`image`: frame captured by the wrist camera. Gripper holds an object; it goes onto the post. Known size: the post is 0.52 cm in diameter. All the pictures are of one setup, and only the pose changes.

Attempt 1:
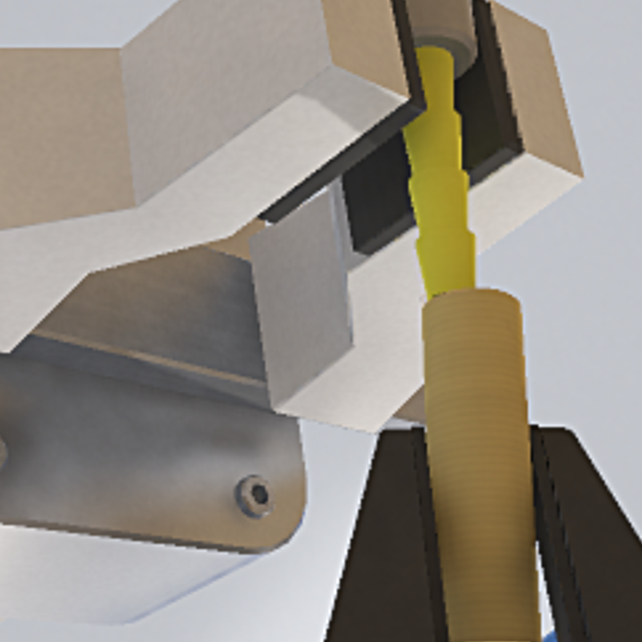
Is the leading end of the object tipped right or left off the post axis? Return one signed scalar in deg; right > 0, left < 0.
4
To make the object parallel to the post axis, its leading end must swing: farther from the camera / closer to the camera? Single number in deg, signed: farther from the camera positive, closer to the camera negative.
-1
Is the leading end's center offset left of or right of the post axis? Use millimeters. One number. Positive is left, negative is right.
-1
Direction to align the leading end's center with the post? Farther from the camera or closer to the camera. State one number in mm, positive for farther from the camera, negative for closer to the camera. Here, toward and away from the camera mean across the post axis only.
0
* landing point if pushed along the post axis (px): (470, 296)

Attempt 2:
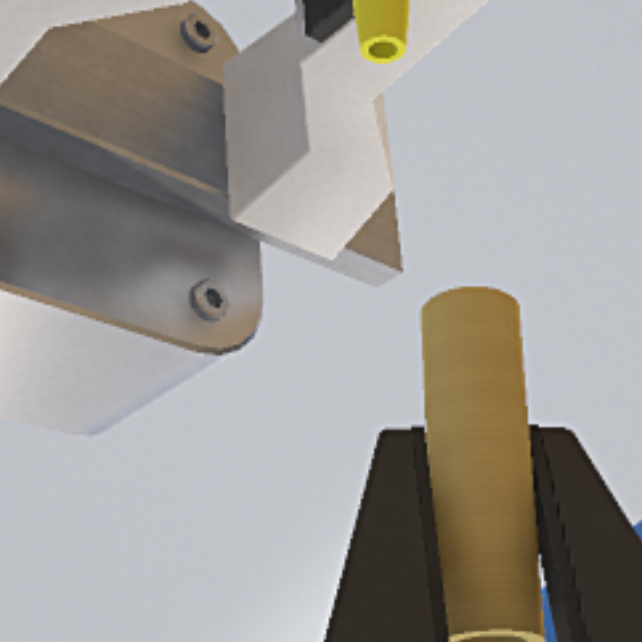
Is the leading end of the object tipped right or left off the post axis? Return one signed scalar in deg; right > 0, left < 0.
0
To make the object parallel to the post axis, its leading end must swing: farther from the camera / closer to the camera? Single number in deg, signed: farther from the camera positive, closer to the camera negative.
-3
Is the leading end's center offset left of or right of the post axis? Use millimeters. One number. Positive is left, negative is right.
-6
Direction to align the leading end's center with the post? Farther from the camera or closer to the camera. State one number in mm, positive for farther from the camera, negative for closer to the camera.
-3
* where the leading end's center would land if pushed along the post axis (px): (457, 63)

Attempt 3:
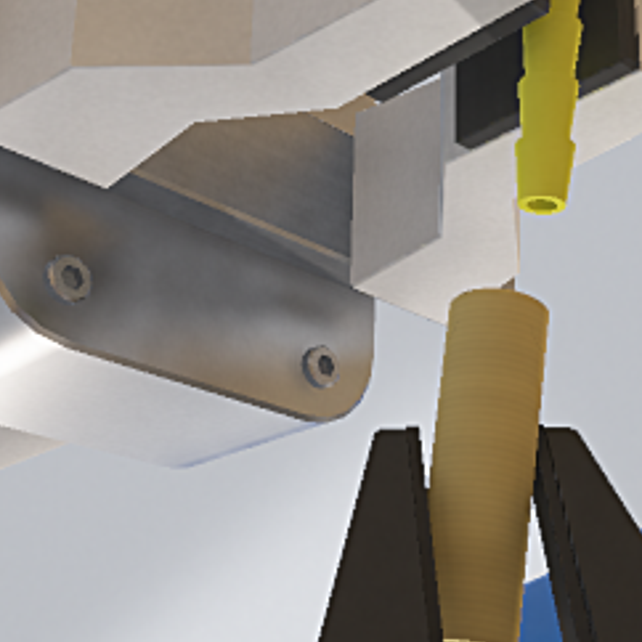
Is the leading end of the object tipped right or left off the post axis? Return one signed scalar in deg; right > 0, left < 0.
2
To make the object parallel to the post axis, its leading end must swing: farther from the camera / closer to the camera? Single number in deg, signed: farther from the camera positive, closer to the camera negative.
-5
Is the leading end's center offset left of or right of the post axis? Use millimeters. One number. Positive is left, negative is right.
3
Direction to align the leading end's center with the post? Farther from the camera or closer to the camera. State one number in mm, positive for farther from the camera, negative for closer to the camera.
0
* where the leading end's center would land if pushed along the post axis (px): (506, 202)

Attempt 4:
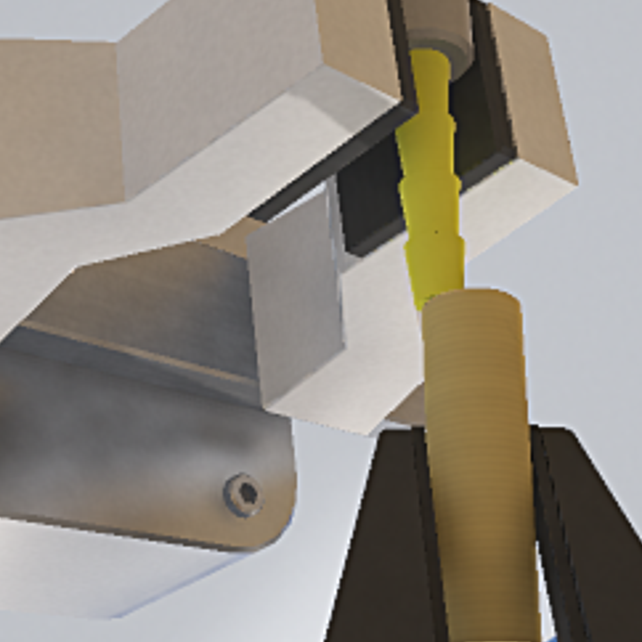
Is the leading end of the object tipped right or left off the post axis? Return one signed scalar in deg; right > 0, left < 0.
2
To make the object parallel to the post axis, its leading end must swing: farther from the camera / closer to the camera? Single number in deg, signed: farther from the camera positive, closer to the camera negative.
0
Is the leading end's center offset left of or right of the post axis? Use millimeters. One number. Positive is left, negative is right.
-3
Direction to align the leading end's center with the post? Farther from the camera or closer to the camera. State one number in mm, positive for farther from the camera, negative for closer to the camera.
0
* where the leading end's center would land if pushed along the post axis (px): (470, 303)

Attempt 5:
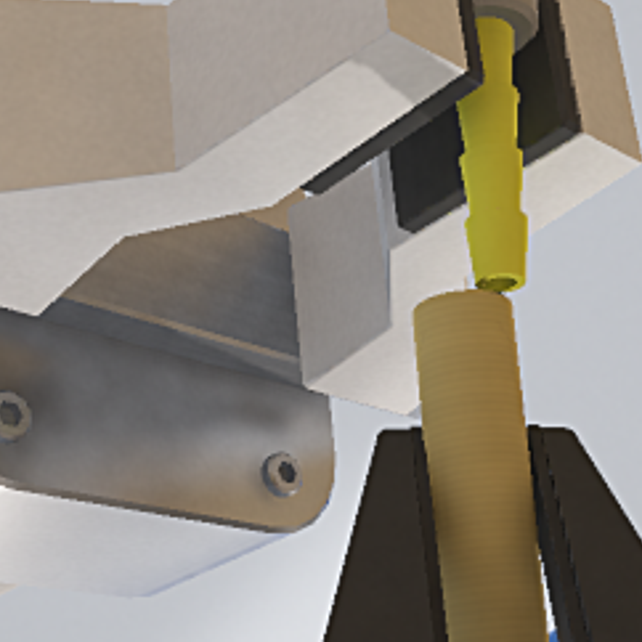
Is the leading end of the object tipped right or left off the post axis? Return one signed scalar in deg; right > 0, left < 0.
-2
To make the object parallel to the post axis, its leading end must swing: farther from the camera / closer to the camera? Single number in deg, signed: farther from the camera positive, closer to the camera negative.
3
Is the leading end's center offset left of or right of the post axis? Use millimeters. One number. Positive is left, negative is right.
3
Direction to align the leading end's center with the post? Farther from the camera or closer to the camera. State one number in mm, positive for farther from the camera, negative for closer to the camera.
-3
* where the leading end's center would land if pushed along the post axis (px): (461, 301)

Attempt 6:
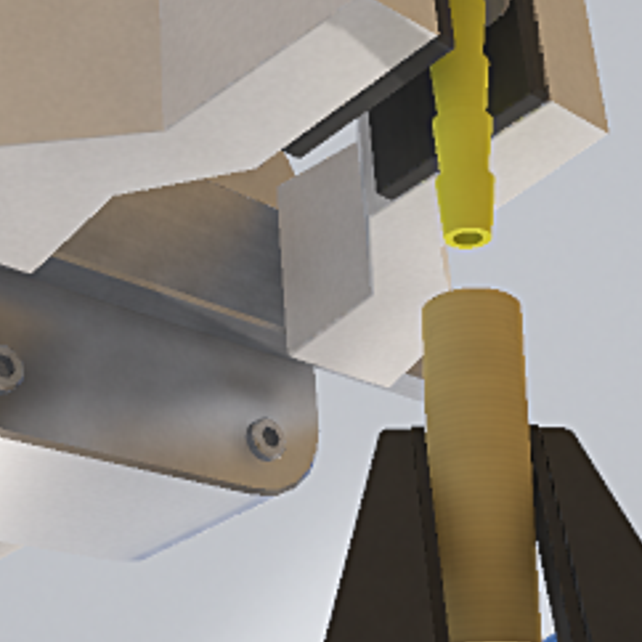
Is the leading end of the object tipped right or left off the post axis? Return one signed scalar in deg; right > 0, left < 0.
0
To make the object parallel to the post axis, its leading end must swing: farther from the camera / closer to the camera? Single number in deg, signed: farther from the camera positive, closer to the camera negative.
0
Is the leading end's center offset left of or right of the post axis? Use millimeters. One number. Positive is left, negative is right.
0
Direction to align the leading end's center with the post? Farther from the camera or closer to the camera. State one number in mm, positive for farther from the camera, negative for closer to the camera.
0
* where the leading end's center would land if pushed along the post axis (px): (467, 238)

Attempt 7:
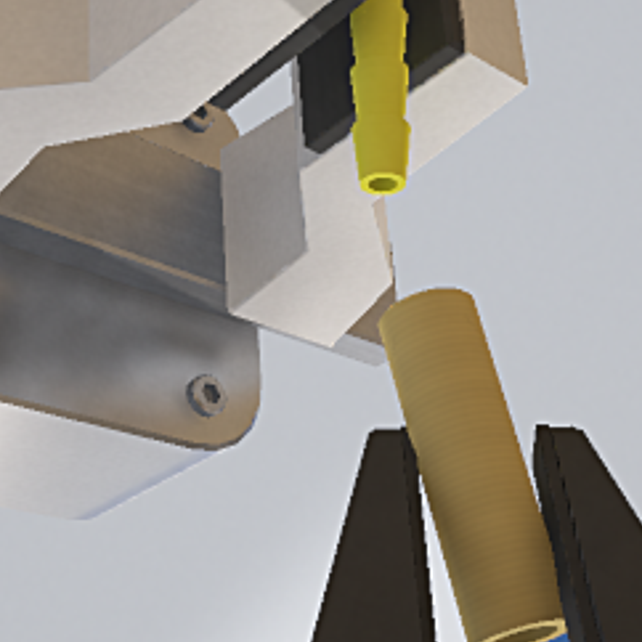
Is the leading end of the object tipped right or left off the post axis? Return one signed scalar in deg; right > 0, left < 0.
-13
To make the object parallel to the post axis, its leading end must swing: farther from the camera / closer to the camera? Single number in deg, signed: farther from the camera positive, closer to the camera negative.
-4
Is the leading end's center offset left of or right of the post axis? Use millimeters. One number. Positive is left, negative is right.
-3
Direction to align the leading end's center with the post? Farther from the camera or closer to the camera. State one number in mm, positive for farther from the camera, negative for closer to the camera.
0
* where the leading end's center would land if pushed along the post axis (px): (420, 181)

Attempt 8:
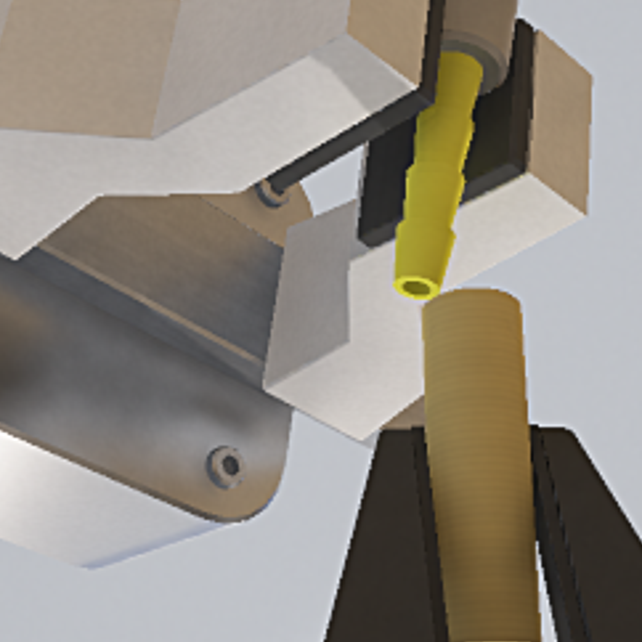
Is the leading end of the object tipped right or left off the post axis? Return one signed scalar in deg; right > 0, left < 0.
-11
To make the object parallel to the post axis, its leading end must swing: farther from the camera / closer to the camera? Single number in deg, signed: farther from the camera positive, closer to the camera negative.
4
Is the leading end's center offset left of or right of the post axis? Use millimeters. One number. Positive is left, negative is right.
-5
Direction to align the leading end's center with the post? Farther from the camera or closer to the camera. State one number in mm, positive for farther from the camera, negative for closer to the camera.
2
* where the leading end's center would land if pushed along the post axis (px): (474, 284)
